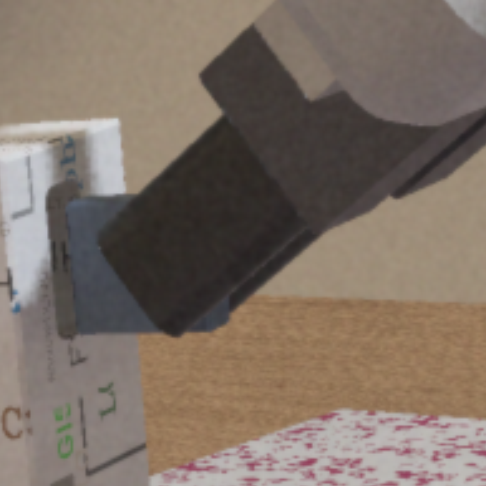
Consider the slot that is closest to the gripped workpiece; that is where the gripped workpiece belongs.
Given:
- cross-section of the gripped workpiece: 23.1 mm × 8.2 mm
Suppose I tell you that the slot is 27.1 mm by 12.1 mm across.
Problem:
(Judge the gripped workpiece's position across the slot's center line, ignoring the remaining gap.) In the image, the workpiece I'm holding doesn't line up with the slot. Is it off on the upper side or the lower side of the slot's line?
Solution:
lower

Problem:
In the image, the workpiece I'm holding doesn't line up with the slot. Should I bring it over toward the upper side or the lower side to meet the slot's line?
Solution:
upper

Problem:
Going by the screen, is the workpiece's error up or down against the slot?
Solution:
The error is down on the screen.
